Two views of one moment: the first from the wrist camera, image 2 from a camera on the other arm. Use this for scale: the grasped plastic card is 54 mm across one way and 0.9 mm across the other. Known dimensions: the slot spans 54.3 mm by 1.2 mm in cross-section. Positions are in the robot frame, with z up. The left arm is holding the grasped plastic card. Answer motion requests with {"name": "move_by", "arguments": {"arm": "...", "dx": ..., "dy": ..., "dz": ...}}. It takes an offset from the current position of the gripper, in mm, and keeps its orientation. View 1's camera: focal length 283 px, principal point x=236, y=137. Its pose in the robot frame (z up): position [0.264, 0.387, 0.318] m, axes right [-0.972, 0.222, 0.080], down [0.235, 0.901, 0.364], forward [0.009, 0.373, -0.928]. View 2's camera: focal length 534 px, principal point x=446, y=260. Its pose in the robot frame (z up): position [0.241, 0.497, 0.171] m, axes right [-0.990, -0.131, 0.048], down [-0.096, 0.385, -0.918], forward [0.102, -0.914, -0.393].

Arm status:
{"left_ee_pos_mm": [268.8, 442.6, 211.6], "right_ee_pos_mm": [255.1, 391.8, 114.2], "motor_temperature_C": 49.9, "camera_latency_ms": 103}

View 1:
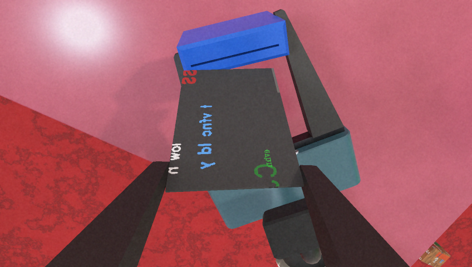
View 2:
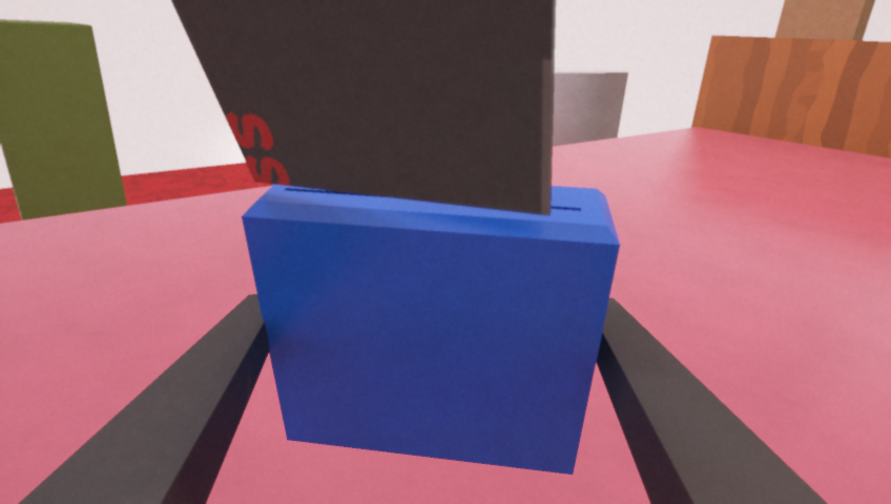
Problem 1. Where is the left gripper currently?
[268.8, 442.6, 211.6]
